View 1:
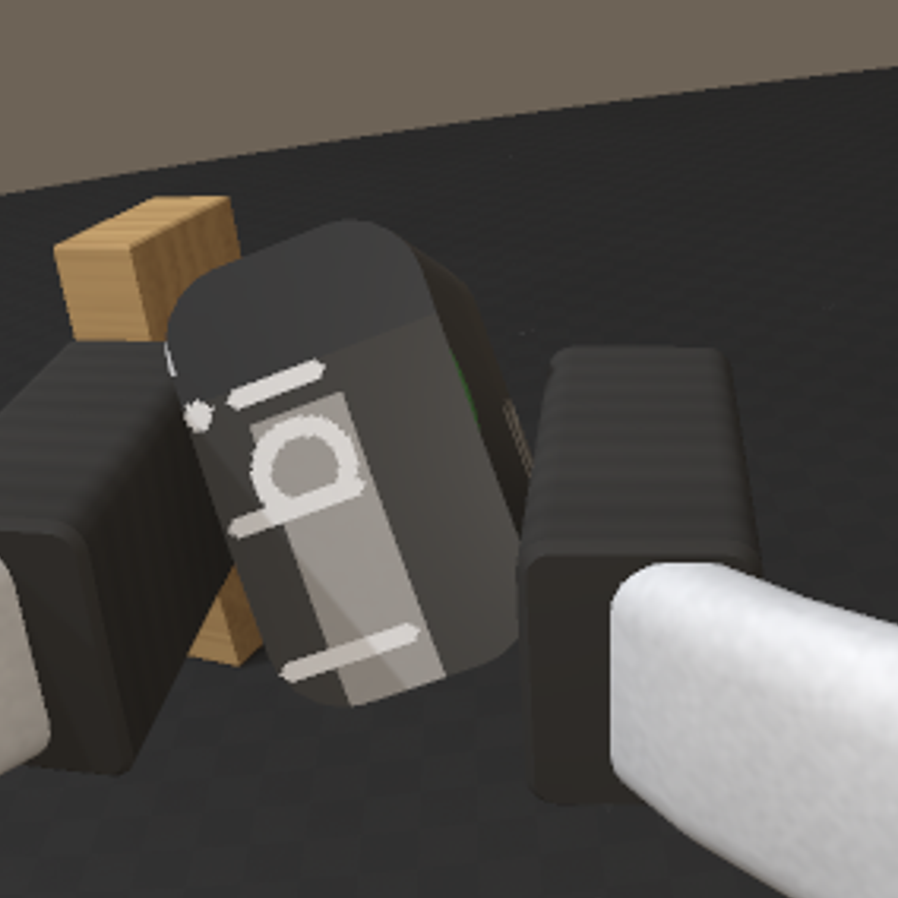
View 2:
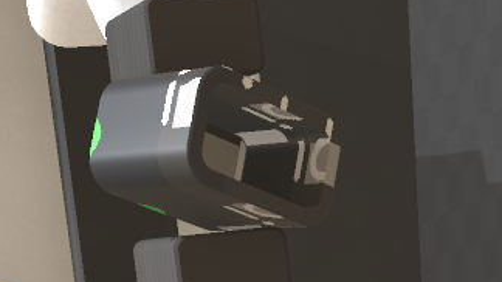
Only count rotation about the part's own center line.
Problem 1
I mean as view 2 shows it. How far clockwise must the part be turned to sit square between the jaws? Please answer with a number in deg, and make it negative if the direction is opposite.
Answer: -21

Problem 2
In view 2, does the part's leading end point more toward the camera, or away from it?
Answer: toward
